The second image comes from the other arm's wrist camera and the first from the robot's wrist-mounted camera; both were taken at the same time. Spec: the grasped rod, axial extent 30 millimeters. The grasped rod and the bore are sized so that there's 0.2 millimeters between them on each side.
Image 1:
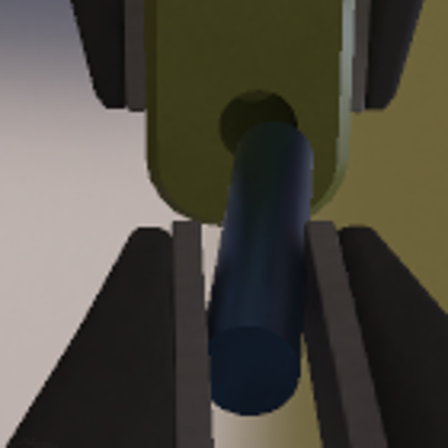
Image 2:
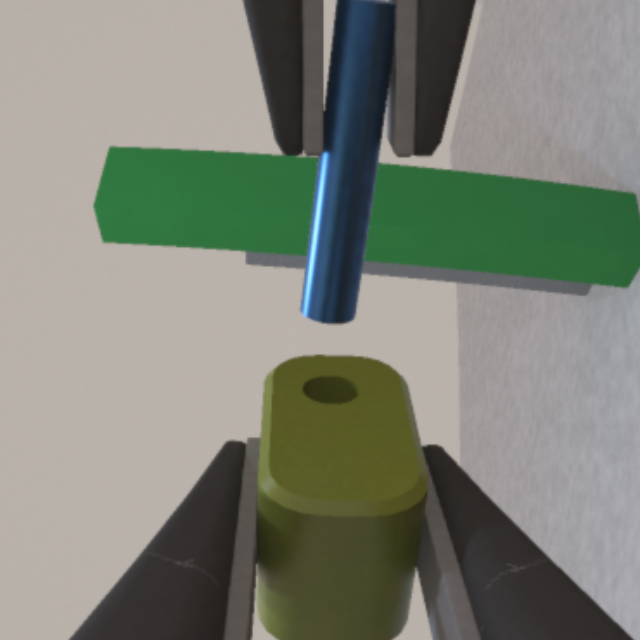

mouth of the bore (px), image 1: (258, 127)
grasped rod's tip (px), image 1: (274, 158)
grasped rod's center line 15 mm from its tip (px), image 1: (263, 250)
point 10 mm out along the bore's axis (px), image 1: (263, 178)
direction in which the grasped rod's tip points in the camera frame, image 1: [0.16, -0.37, 0.92]
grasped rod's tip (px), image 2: (327, 312)
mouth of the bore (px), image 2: (330, 389)
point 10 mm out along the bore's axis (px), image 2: (335, 301)
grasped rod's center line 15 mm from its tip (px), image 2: (348, 162)
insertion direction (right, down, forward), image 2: [0.00, 0.86, 0.50]
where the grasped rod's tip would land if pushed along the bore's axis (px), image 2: (323, 395)
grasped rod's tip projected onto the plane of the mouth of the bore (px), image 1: (268, 110)
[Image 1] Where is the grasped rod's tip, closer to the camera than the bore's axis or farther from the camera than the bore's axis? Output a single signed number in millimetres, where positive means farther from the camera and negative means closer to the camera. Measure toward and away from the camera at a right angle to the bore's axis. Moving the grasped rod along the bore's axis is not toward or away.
-1.2
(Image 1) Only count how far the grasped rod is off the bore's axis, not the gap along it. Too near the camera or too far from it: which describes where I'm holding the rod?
Too near the camera.
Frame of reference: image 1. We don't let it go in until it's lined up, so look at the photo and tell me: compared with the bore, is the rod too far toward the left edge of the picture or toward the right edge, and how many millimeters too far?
Toward the right edge, 0.9 mm
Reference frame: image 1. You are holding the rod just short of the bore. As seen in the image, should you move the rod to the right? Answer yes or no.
No
